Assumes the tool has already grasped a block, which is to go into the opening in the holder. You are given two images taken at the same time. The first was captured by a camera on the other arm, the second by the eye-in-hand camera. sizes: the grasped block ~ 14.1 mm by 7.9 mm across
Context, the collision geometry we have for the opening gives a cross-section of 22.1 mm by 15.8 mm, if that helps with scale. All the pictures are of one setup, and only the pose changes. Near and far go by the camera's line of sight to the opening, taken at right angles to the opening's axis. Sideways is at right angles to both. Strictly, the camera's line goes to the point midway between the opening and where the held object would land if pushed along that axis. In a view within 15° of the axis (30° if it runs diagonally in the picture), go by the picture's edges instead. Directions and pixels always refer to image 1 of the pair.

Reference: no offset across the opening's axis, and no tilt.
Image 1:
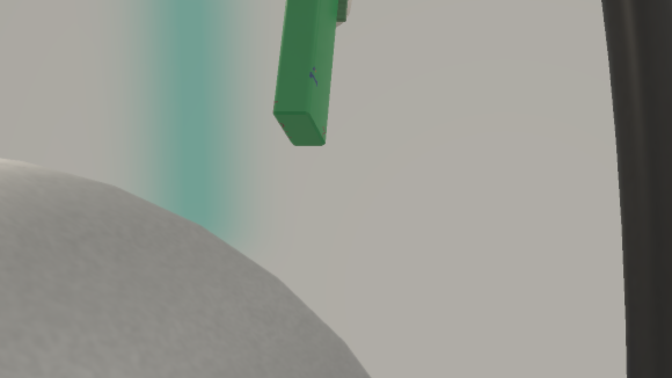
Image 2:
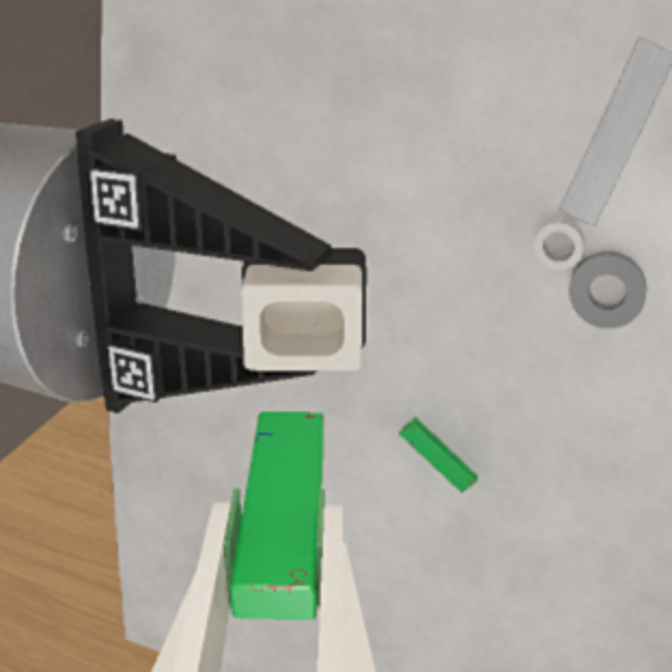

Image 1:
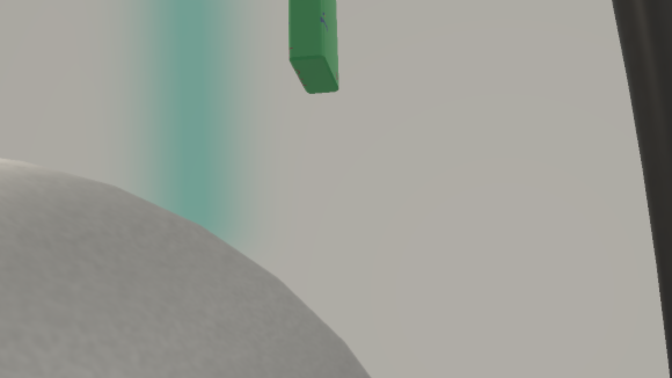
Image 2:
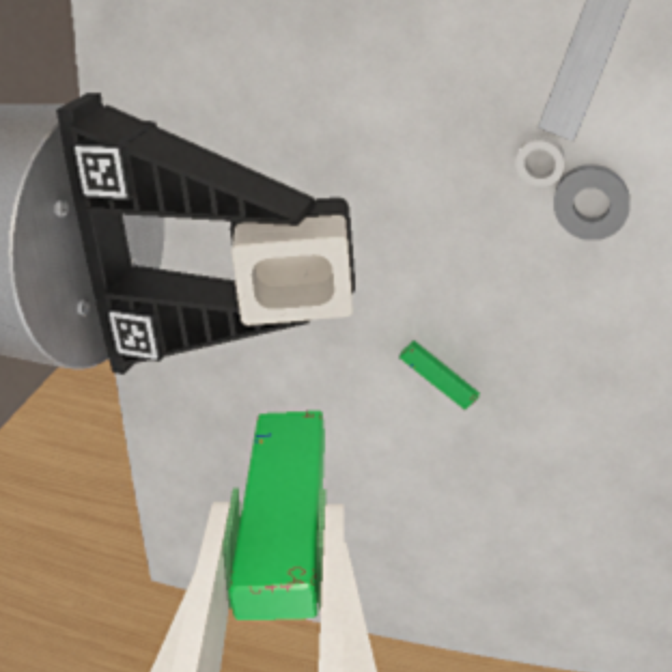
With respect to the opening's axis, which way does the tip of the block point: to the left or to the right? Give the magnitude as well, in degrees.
Right, 6 deg
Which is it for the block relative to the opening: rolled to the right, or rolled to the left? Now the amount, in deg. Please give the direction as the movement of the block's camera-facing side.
0 deg
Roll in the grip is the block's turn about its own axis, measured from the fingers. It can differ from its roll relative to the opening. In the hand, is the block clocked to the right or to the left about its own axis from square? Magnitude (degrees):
Right, 4 deg
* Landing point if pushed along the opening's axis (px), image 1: (289, 343)

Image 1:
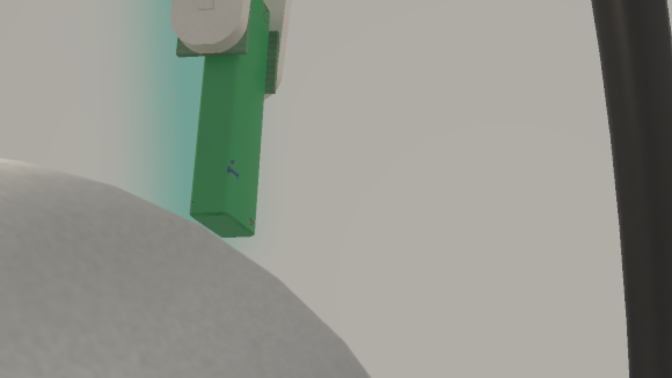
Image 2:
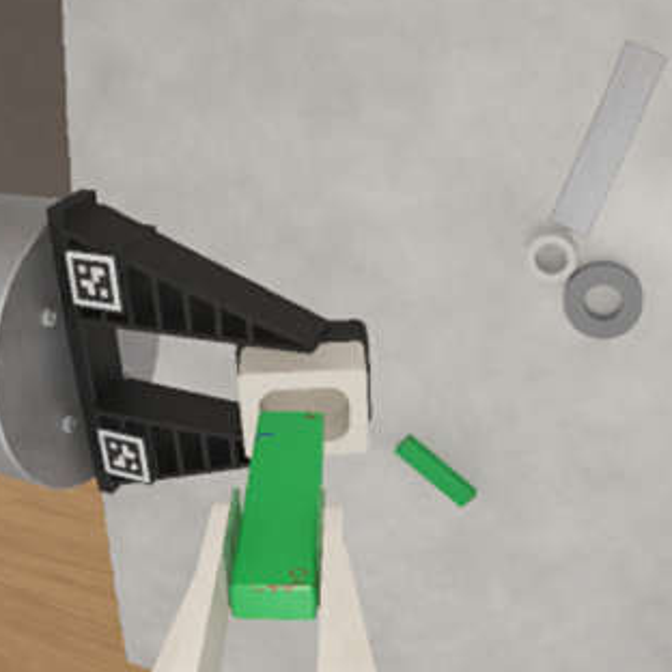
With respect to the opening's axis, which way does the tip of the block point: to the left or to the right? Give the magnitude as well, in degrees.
Right, 3 deg
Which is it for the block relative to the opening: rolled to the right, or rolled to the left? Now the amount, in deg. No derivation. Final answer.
Left, 2 deg
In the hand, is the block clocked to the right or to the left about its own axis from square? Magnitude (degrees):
0 deg
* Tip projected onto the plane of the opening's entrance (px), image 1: (208, 340)

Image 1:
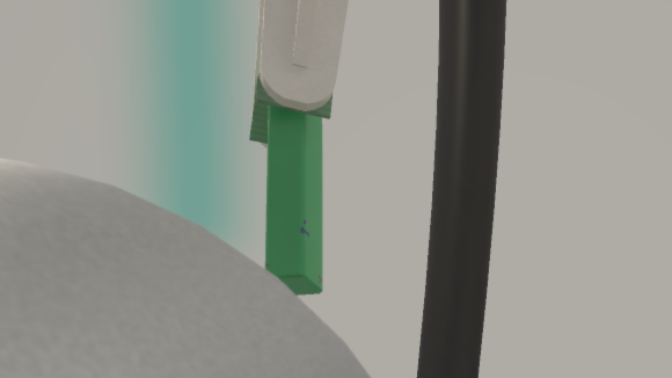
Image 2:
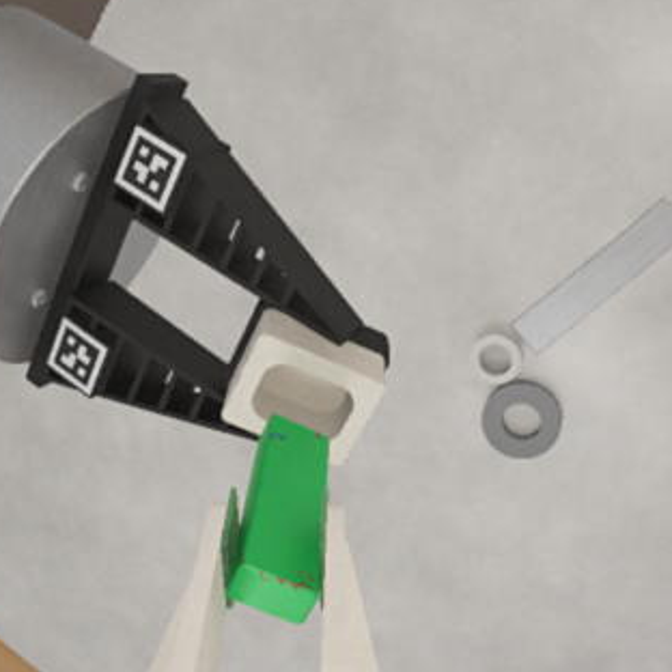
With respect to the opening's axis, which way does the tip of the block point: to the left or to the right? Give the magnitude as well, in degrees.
Right, 5 deg
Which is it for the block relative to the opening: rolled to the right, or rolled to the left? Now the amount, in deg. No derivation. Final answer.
0 deg
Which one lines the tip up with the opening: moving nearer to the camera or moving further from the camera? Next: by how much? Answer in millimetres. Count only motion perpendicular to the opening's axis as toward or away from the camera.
Further, 0.9 mm
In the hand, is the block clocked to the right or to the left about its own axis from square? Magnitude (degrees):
Left, 26 deg
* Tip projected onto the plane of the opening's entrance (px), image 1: (289, 342)
